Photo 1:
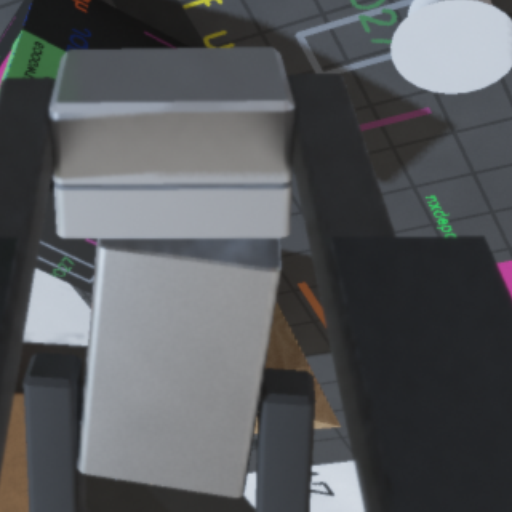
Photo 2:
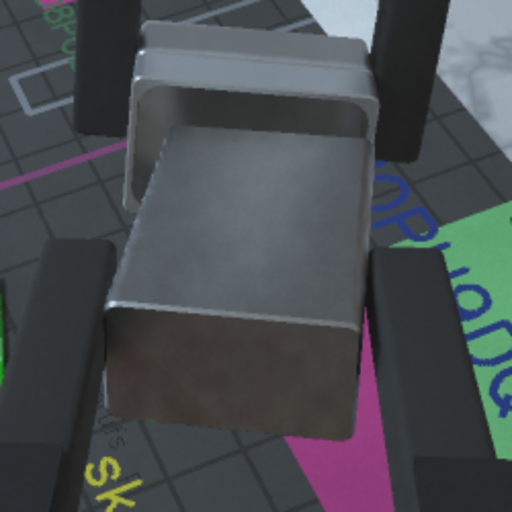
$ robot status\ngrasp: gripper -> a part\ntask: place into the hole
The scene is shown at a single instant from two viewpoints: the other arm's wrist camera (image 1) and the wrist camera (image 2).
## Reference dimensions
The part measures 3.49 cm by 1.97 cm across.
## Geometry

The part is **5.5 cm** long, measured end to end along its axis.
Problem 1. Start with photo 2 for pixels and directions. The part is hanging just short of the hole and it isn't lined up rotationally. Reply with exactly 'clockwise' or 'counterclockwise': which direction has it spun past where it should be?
counterclockwise
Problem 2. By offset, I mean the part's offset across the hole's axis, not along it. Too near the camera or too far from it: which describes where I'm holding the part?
Too far from it.
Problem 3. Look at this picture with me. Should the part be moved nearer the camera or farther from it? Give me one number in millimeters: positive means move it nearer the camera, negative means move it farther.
+1.3 mm
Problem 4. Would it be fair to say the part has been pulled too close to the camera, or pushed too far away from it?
pushed
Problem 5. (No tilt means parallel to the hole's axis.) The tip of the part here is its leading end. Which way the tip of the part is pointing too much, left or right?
It points too much to the right.
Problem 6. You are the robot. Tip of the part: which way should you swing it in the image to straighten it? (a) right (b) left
b
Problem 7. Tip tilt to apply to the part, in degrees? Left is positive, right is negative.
+6°
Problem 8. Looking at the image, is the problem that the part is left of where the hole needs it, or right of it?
It's right of it.
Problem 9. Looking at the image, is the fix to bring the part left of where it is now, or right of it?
The fix is to bring it left.
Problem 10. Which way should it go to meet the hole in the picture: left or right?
Left
